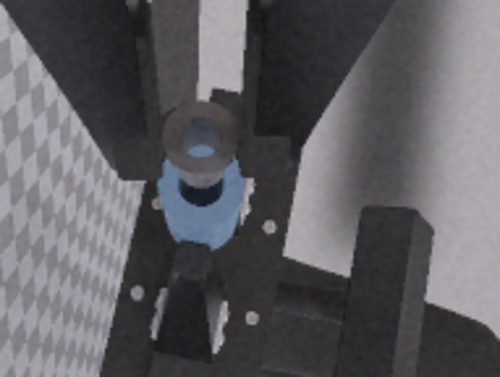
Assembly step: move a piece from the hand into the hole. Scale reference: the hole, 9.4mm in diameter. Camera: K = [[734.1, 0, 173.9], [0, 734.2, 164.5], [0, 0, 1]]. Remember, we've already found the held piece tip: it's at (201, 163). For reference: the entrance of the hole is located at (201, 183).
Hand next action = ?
It's lined up and straight, so push it straight in.
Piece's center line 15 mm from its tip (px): (201, 140)
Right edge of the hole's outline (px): (224, 183)
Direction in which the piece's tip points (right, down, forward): [0.04, 0.24, 0.97]

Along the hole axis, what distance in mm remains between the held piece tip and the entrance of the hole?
Hard to tell from nearly end-on: probably 6 to 22 mm. A side view would help.
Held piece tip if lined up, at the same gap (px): (200, 163)
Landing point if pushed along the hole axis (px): (201, 183)
